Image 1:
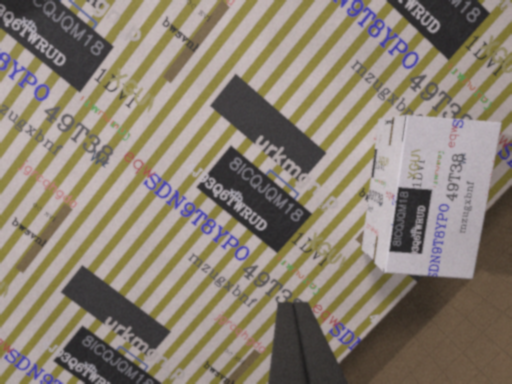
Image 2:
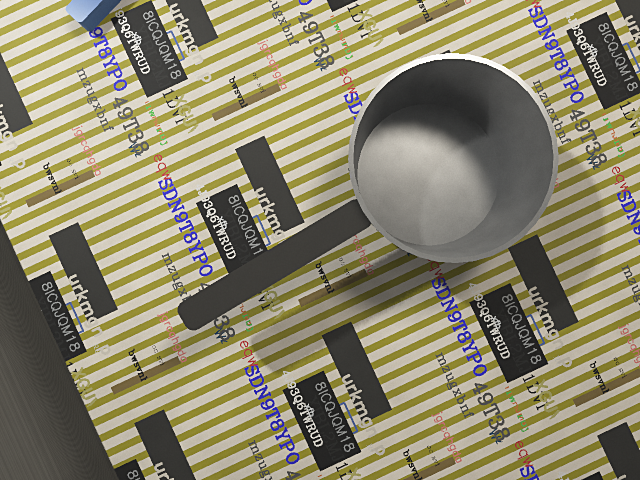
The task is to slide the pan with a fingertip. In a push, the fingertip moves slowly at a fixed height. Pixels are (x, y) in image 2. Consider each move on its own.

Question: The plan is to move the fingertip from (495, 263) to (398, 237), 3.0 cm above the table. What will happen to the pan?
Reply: It slides, and turns clockwise by about 30° (seen from above).

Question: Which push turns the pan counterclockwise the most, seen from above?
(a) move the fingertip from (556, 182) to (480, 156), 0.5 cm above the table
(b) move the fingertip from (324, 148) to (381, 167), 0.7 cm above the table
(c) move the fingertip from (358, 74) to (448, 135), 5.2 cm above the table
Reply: (a)

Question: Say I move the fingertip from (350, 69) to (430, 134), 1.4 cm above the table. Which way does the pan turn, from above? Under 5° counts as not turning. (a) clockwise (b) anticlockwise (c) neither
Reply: a
